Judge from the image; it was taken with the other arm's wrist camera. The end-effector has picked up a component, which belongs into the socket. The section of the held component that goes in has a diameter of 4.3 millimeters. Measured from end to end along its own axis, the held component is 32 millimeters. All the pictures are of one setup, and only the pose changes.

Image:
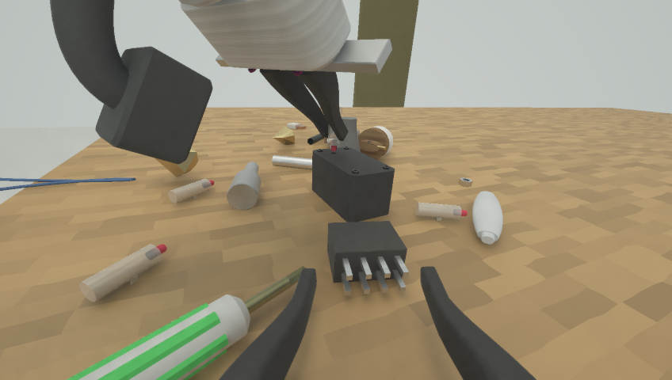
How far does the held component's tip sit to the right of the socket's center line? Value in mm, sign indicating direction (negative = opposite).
0.0
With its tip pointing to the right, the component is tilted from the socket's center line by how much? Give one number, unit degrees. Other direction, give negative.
0
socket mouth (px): (333, 153)
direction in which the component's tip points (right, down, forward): [-0.05, 0.92, 0.39]
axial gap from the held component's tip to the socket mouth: 2.1 mm

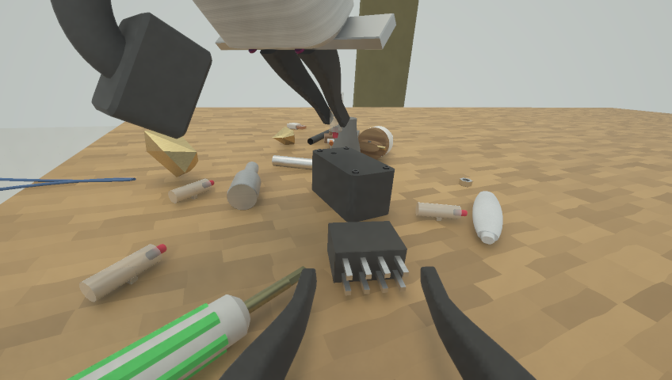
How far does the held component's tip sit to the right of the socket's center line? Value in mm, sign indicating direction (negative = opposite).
0.6
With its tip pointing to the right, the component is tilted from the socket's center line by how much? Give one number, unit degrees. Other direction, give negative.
0
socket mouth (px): (333, 153)
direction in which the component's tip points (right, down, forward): [-0.05, 0.92, 0.39]
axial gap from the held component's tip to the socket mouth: 11.7 mm

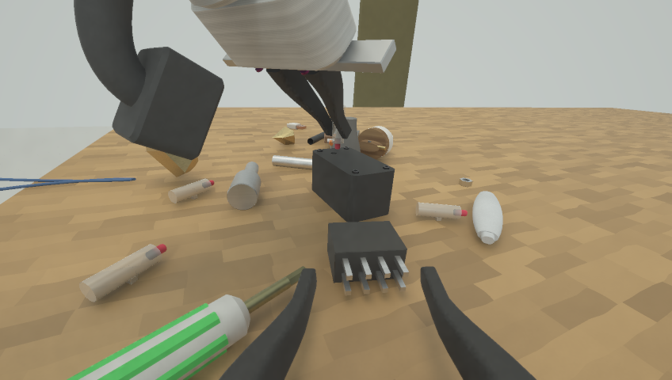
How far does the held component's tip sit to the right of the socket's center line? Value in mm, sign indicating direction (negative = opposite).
2.7
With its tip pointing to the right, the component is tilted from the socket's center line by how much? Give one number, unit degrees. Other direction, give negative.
0
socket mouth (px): (333, 153)
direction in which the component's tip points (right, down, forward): [-0.05, 0.92, 0.39]
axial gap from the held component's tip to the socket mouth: 2.5 mm

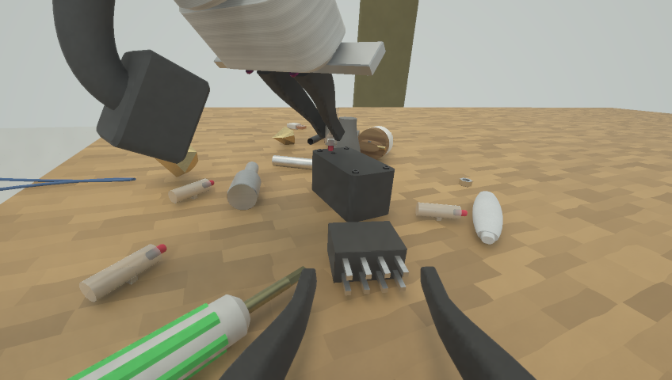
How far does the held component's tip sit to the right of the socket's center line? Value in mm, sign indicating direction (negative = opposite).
-2.4
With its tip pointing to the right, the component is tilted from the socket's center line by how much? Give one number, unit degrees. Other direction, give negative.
0
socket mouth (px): (333, 153)
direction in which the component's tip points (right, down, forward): [-0.05, 0.92, 0.39]
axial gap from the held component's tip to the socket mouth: 1.3 mm

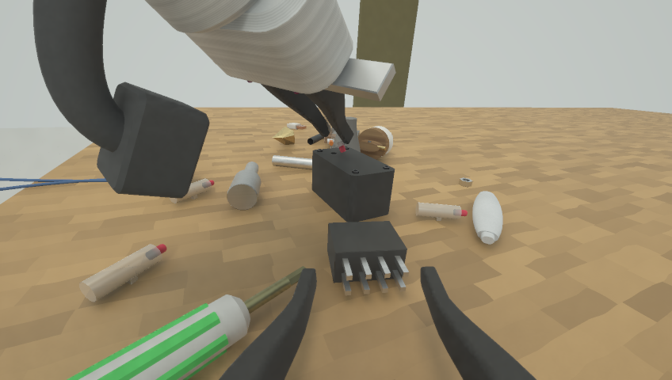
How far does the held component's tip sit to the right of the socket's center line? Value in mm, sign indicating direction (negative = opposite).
7.3
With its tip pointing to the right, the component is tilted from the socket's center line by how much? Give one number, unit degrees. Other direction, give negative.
23
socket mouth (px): (333, 153)
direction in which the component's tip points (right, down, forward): [0.35, 0.91, 0.22]
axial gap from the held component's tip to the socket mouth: 3.1 mm

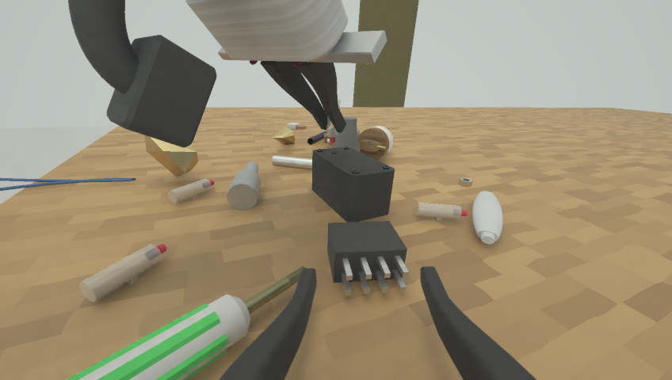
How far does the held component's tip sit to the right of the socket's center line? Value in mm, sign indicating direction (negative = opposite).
-1.4
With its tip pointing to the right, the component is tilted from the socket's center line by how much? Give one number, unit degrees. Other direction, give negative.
0
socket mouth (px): (333, 153)
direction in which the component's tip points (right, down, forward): [-0.05, 0.92, 0.39]
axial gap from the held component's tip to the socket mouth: 6.3 mm

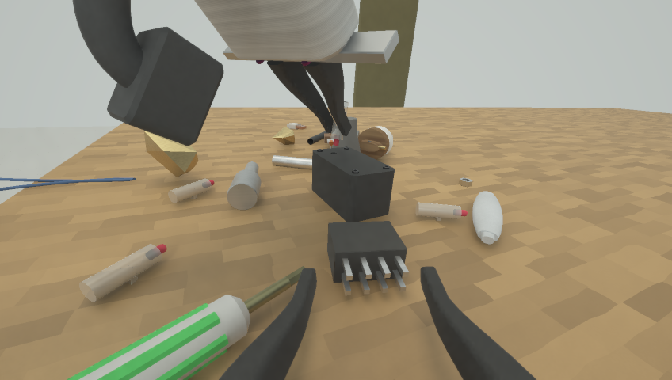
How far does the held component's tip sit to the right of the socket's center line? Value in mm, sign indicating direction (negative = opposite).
1.3
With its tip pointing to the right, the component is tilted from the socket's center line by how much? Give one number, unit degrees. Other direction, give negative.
-6
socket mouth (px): (333, 153)
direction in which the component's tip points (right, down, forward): [-0.15, 0.96, 0.24]
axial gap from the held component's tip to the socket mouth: 5.6 mm

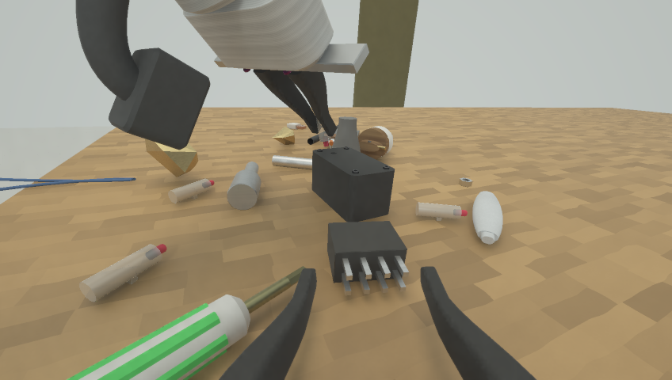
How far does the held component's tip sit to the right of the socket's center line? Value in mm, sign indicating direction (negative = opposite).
-5.9
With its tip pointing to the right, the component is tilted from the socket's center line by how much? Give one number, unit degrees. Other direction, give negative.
11
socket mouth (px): (333, 153)
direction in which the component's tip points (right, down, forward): [0.15, 0.92, 0.37]
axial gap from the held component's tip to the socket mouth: 1.0 mm
